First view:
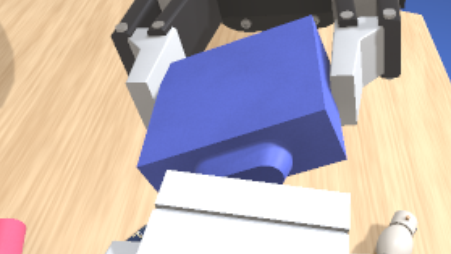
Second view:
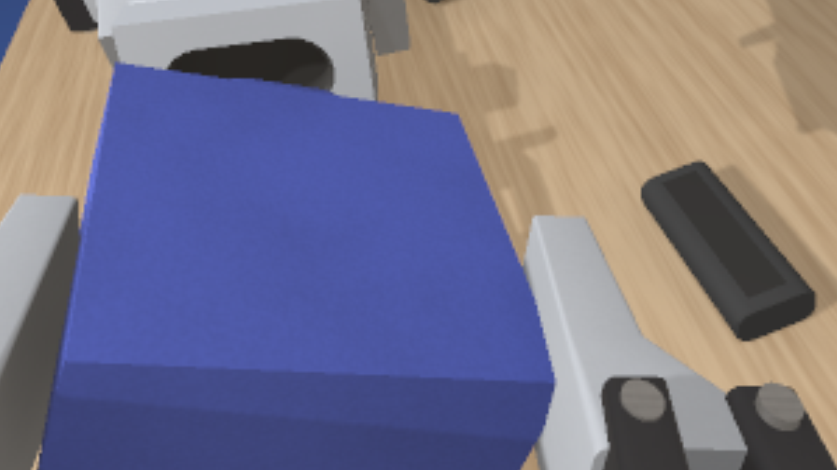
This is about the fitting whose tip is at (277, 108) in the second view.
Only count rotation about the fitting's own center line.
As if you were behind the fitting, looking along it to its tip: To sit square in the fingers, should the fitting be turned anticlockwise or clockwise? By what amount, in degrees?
anticlockwise, 13°

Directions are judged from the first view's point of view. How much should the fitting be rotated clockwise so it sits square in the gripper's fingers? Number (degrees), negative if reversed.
13

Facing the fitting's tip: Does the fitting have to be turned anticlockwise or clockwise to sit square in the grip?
clockwise

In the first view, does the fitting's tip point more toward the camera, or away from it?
toward

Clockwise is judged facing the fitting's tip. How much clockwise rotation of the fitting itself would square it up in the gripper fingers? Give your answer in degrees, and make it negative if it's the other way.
13
